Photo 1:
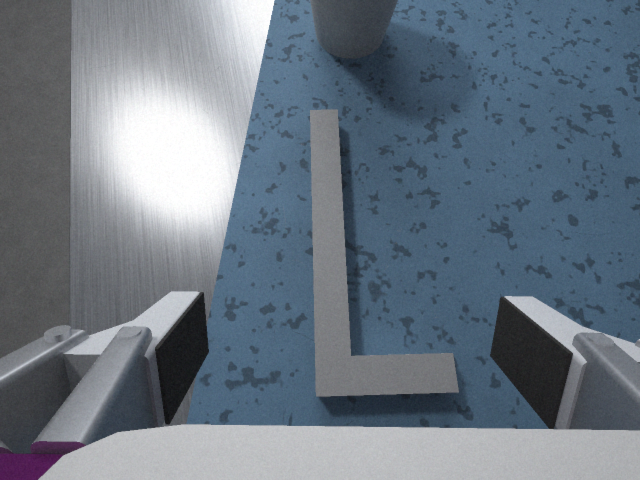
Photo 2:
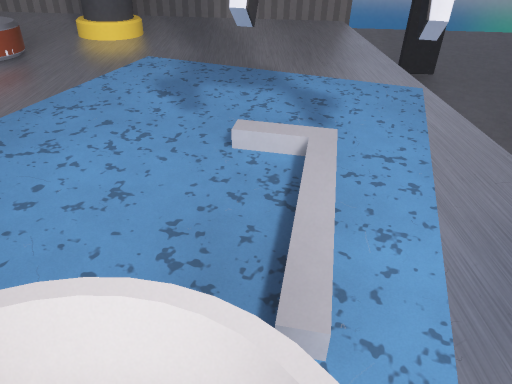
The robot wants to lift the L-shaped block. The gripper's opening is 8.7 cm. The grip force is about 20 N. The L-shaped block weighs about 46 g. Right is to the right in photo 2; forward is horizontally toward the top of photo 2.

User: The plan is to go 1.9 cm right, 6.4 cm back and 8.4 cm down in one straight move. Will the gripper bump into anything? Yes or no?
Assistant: Yes
